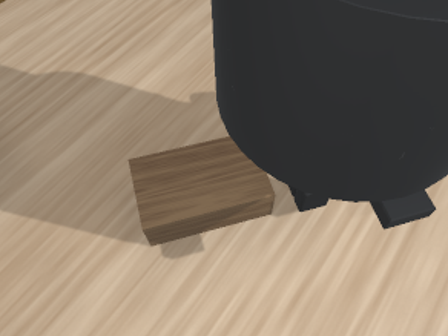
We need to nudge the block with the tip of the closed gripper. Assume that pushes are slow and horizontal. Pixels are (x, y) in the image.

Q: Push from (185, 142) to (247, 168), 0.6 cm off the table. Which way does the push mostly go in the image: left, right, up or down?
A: right

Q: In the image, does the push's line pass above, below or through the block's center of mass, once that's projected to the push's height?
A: Above it

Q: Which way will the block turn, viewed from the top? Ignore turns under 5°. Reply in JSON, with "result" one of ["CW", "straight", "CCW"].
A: {"result": "CW"}
